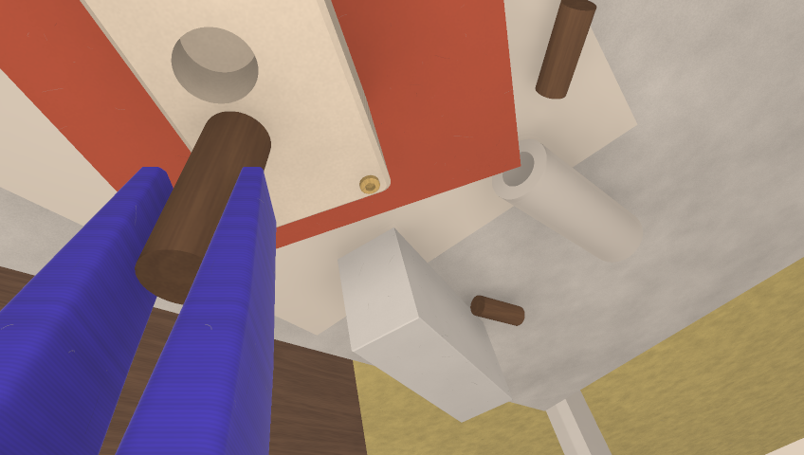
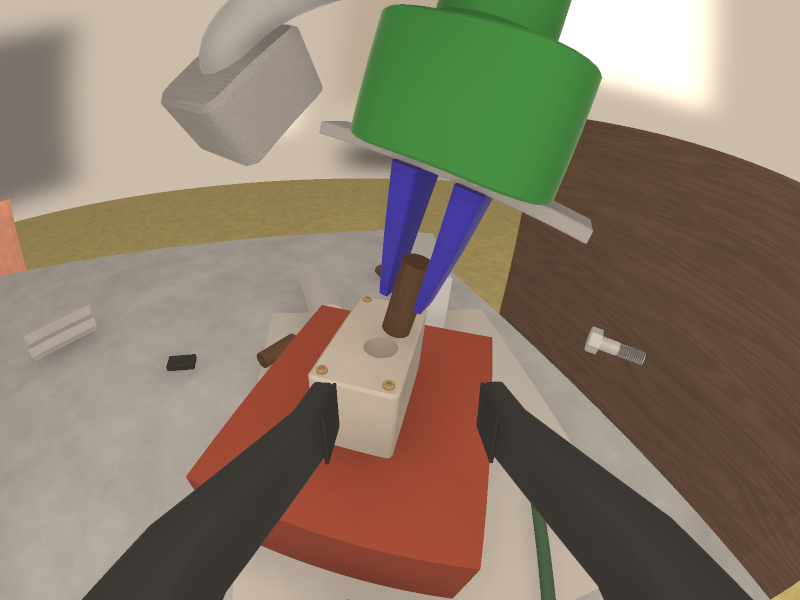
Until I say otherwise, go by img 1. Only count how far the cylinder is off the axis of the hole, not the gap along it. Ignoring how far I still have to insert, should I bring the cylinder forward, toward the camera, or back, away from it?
I should bring it forward.
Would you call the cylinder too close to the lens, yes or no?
No
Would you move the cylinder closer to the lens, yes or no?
Yes
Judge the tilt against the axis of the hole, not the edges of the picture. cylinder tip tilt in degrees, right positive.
11
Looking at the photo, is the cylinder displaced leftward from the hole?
No
